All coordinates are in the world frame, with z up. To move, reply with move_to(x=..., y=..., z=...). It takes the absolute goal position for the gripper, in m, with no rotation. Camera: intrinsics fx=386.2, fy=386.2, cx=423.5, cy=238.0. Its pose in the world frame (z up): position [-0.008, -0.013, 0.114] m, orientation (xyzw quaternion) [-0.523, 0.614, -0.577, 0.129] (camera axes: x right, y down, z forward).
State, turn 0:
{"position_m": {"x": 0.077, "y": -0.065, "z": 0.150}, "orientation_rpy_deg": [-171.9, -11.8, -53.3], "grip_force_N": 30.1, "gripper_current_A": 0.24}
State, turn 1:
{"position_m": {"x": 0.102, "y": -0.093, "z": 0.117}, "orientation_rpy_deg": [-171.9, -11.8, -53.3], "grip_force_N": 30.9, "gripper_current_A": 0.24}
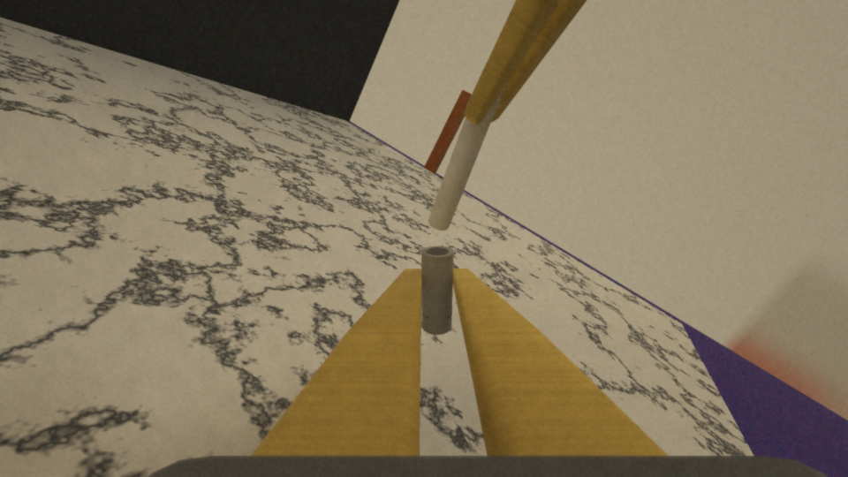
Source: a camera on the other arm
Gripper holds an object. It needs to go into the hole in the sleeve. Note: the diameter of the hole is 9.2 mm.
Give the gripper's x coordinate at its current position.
0.102
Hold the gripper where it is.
move_to(x=0.102, y=-0.093, z=0.117)
